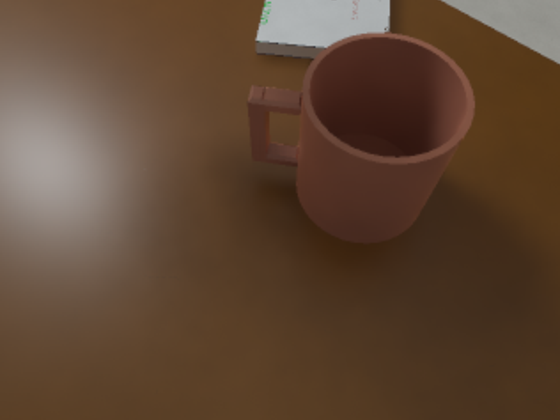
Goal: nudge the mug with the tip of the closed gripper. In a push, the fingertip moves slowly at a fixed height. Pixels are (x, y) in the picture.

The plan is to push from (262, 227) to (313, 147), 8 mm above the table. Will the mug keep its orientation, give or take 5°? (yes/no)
no
